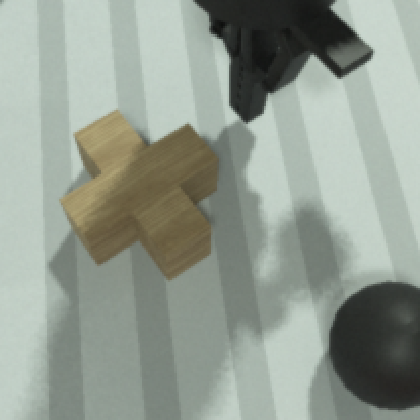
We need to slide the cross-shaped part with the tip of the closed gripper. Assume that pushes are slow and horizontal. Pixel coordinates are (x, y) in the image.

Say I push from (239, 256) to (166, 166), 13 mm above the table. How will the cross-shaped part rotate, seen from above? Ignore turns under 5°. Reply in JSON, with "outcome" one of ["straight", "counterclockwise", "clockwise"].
{"outcome": "counterclockwise"}
